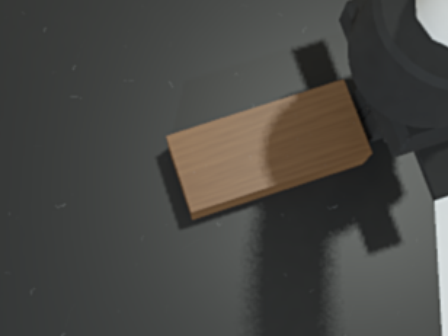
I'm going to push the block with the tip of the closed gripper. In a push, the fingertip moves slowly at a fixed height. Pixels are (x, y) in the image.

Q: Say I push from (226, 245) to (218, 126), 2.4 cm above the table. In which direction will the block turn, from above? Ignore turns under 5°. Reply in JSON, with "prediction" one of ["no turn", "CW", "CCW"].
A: {"prediction": "CW"}
